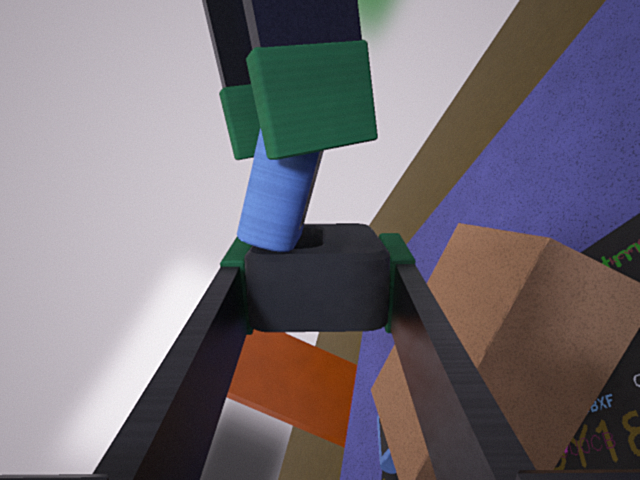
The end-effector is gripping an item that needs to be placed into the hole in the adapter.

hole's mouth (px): [298, 235]
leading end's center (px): [271, 235]
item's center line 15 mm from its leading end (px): [284, 184]
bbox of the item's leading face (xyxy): [238, 223, 299, 251]
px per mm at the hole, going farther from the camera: 0.7
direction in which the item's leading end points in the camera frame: [-0.27, 0.94, 0.21]
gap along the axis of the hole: 0.0024 m
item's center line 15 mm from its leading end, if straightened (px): [269, 182]
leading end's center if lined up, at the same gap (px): [298, 227]
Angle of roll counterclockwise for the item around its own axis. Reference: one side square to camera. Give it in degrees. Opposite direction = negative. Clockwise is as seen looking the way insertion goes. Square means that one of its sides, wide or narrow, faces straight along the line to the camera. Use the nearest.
-8
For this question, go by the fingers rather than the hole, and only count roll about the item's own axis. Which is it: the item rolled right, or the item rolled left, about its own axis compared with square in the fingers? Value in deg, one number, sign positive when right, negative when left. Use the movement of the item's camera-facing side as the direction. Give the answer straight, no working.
-27
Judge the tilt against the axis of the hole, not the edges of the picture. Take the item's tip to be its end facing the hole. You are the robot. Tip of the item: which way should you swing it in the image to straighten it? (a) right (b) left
a
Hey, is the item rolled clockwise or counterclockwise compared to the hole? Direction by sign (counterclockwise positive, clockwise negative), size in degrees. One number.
-3
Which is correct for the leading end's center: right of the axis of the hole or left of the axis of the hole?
left
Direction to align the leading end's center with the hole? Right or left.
right
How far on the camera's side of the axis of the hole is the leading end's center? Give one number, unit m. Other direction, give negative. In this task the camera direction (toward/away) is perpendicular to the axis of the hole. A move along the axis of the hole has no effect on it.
+0.0095
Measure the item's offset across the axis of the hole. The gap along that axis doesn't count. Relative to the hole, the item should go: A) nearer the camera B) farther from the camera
B
